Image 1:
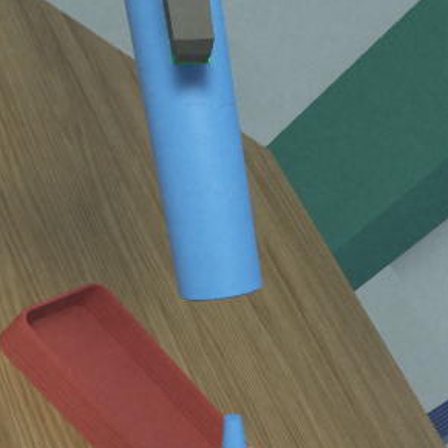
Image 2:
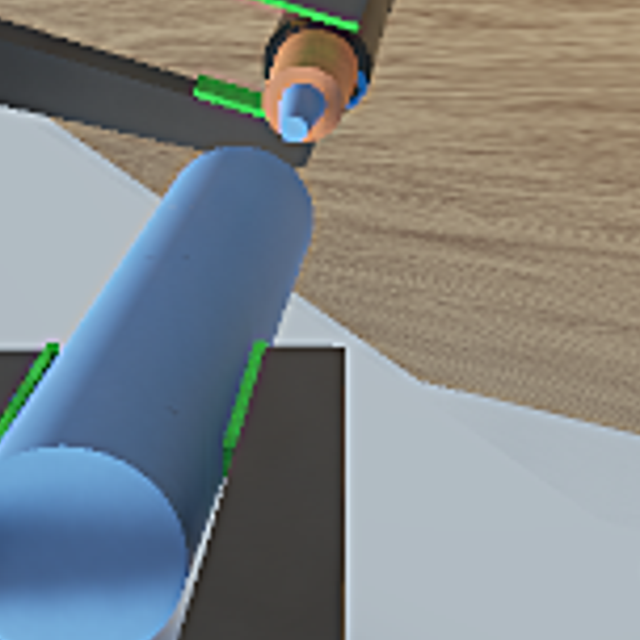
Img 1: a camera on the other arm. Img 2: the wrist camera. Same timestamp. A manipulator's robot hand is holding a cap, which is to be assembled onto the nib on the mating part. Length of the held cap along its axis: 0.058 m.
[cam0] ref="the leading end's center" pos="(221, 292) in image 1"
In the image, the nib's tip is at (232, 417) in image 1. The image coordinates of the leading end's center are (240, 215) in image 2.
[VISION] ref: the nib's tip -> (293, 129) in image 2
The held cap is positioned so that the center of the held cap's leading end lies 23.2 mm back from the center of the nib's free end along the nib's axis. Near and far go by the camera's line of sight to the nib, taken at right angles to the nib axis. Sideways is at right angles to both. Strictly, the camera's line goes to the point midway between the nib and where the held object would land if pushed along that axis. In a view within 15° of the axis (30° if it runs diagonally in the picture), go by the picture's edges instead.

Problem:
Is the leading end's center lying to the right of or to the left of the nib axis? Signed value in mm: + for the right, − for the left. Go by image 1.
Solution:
-1
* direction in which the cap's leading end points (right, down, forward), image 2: [0.02, -0.19, 0.98]

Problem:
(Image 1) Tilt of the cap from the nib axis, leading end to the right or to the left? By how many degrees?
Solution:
right, 5 deg
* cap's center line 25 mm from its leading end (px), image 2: (185, 324)

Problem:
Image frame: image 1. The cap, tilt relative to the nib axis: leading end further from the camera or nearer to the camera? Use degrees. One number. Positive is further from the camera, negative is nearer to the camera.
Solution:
0
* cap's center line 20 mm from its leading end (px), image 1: (200, 167)
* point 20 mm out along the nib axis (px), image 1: (225, 308)
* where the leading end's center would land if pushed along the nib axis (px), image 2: (278, 123)
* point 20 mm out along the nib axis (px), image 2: (263, 208)

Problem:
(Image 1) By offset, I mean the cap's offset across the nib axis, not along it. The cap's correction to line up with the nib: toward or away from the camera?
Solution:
Away

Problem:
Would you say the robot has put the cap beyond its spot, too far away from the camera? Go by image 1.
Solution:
No
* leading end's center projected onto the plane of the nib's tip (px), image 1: (229, 420)

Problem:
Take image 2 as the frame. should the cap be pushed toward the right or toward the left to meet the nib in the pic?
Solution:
toward the right
